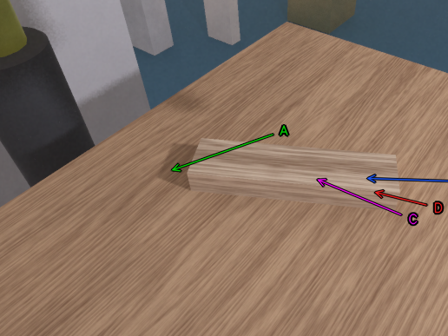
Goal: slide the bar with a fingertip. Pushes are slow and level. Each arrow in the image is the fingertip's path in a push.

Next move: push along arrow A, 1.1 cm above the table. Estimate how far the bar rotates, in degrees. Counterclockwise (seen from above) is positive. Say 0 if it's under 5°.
18
